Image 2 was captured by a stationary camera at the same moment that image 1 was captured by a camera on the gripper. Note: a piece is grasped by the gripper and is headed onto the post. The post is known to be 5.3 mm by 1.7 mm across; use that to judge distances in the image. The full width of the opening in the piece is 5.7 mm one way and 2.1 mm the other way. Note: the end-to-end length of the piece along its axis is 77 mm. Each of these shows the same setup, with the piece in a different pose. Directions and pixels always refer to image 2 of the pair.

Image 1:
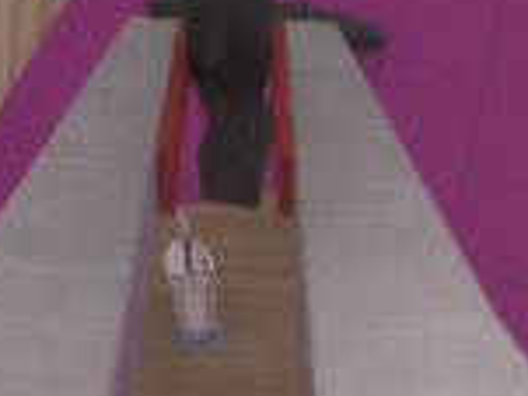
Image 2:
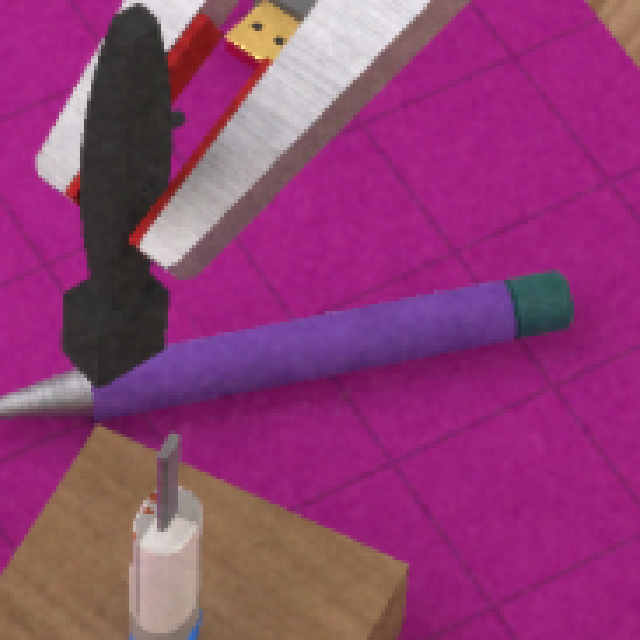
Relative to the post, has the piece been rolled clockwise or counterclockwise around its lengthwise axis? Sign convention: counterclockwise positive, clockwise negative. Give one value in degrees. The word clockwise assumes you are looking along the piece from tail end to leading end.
-24
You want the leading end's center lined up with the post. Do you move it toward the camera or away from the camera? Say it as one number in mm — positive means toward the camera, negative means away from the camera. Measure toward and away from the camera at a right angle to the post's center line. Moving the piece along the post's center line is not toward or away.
5.2
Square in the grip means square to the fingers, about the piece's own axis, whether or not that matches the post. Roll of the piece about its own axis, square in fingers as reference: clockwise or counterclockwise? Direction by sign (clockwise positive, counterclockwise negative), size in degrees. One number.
10
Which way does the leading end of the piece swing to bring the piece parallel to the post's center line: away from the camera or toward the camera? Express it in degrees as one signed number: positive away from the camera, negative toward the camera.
1
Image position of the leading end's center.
(113, 349)
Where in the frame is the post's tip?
(169, 445)

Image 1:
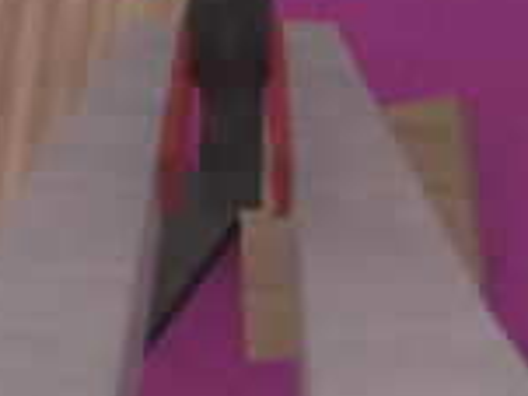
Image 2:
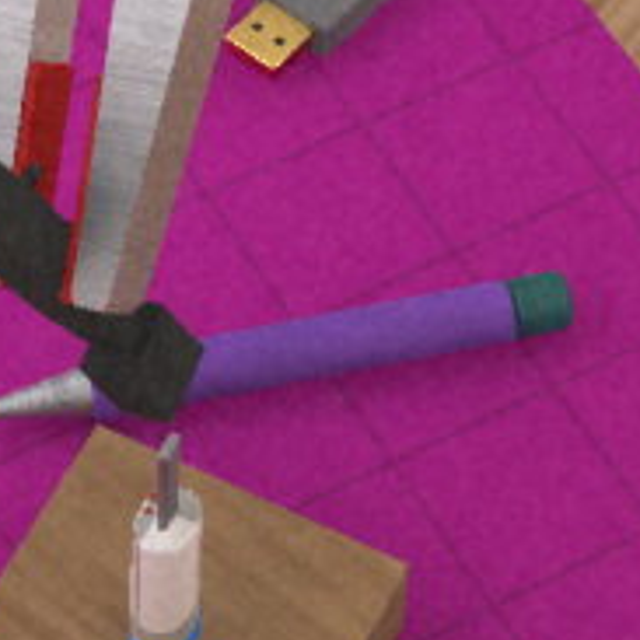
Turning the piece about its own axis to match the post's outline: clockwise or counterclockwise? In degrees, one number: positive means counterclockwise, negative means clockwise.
0
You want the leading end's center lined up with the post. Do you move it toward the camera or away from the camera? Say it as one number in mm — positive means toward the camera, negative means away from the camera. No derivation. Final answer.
-2.1
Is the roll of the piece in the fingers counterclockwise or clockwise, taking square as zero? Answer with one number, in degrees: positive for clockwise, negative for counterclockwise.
0
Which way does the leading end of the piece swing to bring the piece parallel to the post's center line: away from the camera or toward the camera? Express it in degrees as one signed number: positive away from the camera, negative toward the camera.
-5
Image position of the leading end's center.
(163, 380)
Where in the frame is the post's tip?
(169, 445)

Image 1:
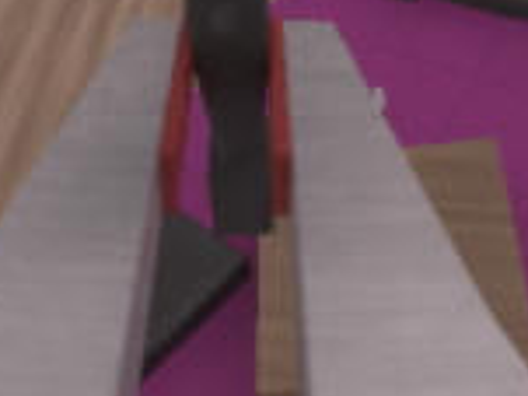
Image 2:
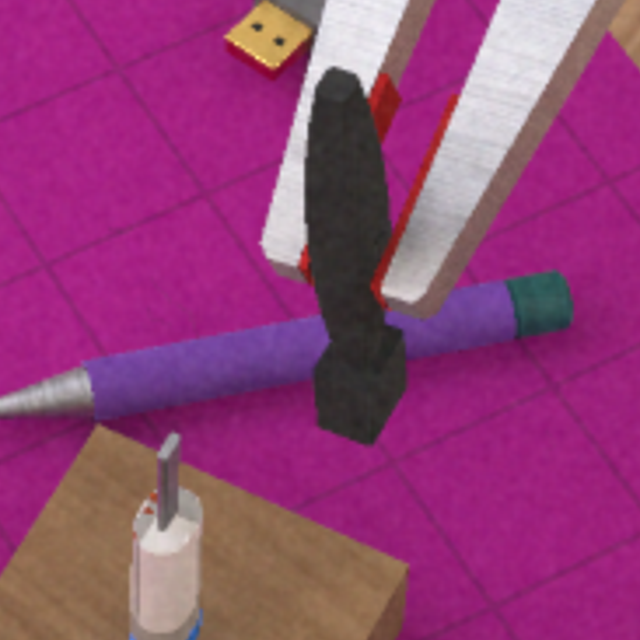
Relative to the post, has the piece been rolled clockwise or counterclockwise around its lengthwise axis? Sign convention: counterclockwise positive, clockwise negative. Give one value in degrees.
0
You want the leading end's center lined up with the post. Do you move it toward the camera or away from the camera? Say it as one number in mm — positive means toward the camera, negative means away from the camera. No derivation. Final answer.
8.8
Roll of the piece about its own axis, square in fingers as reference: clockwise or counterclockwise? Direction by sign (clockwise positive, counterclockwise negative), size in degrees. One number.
1
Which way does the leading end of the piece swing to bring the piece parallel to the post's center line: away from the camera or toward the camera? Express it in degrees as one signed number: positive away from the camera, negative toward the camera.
2
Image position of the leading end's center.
(362, 406)
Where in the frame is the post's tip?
(169, 445)

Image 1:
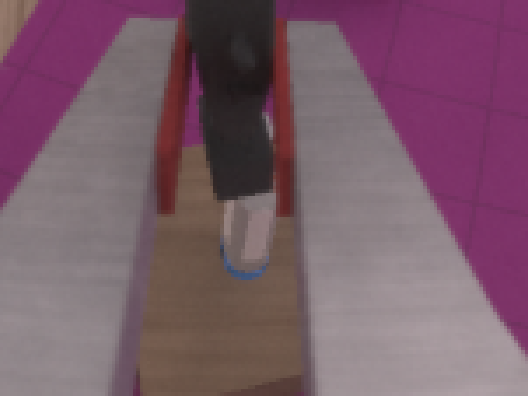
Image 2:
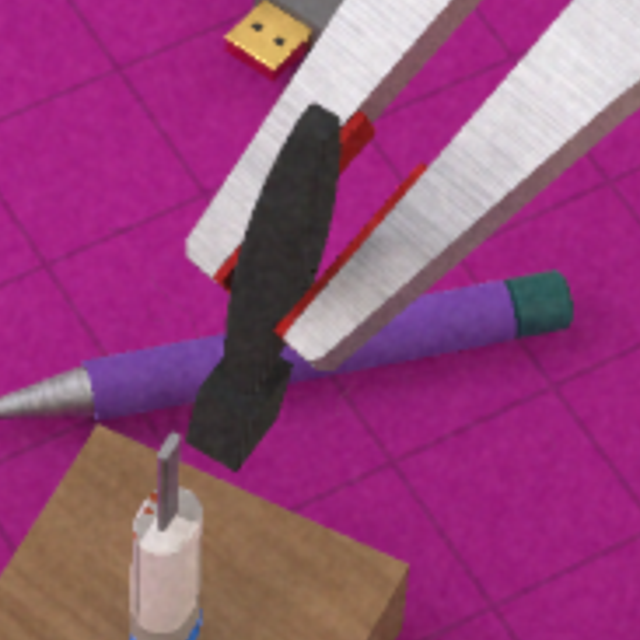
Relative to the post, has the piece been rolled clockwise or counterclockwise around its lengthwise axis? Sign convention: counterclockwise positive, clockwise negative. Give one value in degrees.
-4
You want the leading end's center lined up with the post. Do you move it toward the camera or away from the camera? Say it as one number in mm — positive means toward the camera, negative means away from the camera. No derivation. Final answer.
2.6
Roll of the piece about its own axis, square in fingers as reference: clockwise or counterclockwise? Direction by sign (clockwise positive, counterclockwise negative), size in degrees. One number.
-13
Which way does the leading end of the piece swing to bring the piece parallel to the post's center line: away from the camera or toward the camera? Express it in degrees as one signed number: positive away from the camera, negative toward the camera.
1
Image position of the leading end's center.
(231, 429)
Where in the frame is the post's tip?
(169, 445)

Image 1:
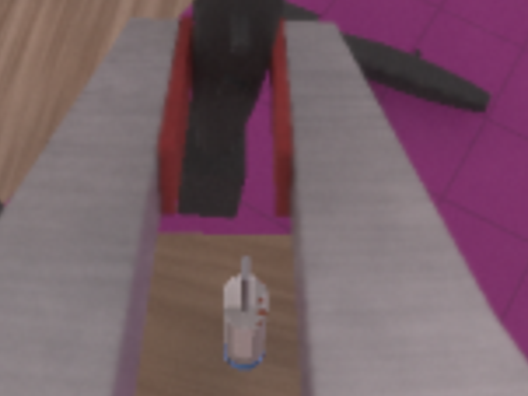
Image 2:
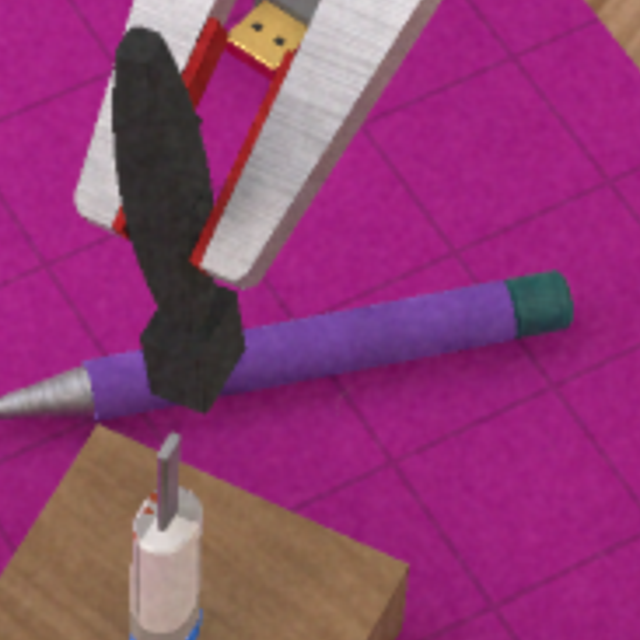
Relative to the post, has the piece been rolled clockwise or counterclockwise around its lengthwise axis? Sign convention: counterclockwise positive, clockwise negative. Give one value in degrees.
0
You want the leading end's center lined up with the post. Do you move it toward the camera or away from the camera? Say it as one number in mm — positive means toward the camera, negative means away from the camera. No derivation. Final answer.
-6.4
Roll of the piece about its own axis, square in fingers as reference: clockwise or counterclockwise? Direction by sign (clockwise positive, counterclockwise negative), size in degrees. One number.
0
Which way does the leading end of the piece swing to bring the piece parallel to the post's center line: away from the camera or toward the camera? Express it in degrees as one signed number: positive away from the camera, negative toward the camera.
0
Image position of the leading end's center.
(198, 370)
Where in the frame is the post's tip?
(169, 445)

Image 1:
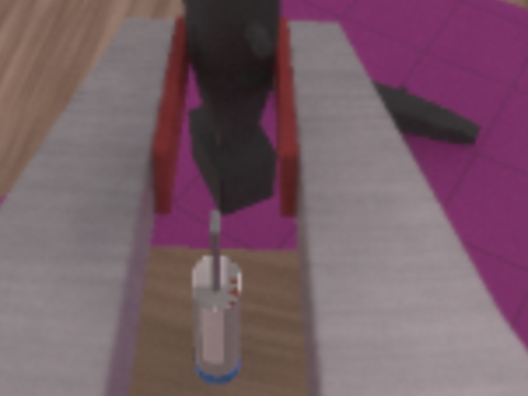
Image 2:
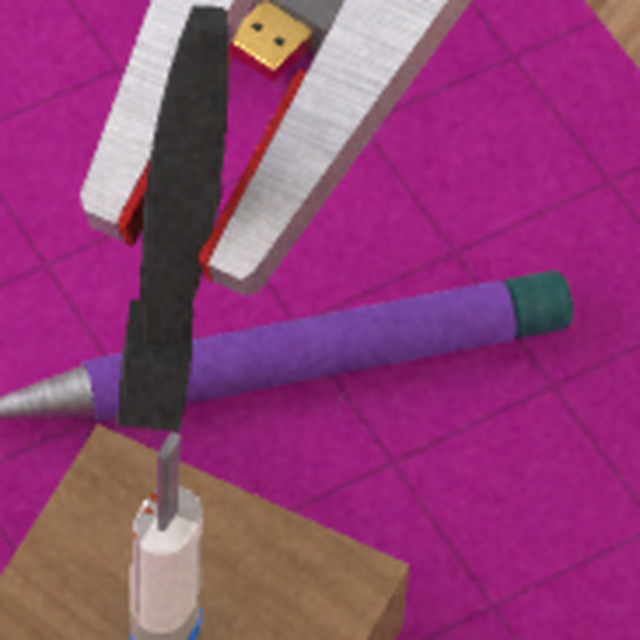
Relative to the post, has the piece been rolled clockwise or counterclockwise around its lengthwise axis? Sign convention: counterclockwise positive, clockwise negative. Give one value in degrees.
25
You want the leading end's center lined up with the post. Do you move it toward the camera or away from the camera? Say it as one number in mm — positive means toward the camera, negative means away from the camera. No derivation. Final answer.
0.4
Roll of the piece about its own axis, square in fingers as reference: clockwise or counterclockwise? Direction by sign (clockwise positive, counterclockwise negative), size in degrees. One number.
-25
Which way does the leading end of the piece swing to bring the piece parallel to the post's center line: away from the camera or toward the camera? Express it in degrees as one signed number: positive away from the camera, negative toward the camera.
10
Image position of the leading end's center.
(150, 398)
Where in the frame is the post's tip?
(169, 445)
